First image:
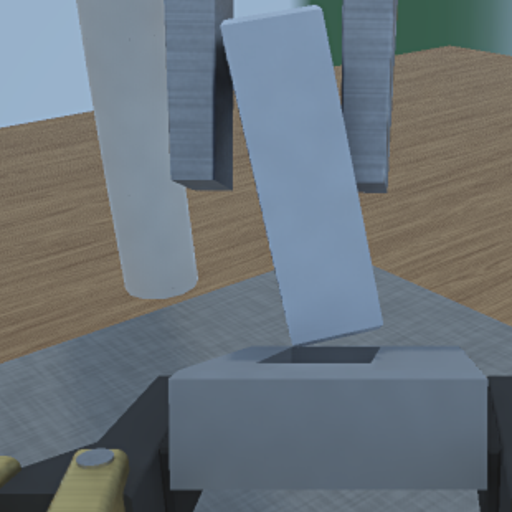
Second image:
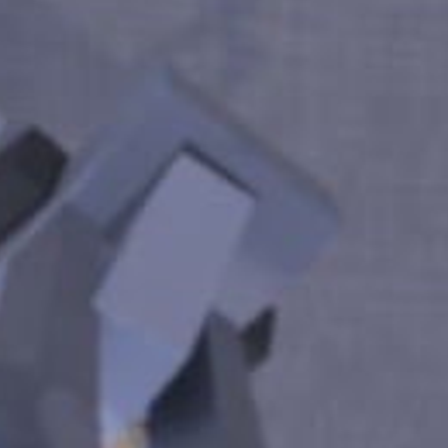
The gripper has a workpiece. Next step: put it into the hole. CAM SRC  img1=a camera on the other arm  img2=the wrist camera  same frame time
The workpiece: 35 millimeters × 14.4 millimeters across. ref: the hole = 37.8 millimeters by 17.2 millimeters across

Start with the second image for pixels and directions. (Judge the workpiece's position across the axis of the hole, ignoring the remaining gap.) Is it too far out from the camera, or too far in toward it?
Too far in toward the camera, 2.3 mm.

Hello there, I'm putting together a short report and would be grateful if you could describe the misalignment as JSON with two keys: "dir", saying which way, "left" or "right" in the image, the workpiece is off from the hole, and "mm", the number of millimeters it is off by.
{"dir": "right", "mm": 2.2}

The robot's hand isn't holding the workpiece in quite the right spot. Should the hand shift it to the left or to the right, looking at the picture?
It should shift it to the left.

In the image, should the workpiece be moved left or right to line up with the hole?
Left

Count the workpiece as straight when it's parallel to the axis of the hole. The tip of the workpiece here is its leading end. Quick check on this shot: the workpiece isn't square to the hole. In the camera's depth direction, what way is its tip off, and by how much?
Toward the camera, 2°

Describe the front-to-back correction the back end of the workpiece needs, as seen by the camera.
Leaning toward the camera

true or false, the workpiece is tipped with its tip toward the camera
true

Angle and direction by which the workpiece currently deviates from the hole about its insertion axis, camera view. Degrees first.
10° counterclockwise

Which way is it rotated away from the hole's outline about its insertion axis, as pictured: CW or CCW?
CCW

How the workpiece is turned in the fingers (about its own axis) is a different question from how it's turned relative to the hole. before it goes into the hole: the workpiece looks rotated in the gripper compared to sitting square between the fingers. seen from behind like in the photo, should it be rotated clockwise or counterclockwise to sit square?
clockwise

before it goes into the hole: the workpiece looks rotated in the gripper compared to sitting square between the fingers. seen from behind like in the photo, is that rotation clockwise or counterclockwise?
counterclockwise

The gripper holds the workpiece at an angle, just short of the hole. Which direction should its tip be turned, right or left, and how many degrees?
Left, 16 degrees
